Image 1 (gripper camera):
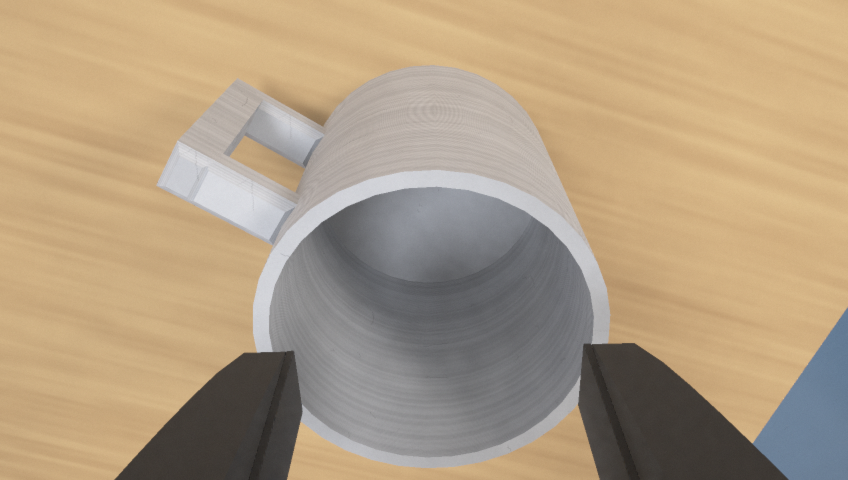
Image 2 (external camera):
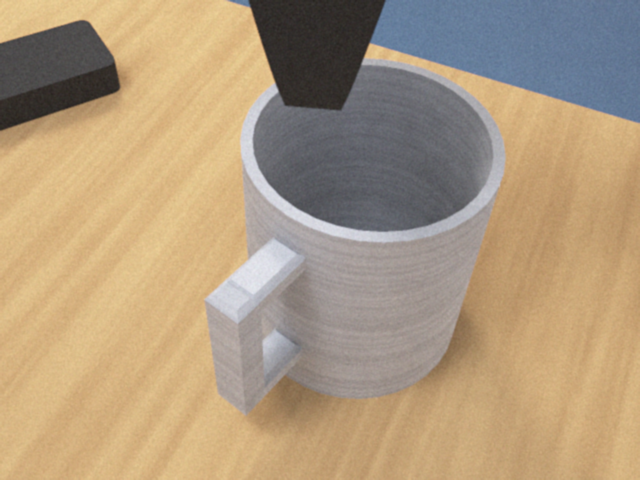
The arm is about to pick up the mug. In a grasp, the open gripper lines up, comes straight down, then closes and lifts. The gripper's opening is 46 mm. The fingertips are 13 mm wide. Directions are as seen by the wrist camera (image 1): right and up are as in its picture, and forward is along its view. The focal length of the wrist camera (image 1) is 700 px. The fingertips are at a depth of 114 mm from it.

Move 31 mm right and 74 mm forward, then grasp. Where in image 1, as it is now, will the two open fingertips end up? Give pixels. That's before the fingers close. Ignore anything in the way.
[462, 327] and [633, 323]

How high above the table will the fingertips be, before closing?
55 mm

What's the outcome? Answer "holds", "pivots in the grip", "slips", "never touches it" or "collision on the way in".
holds
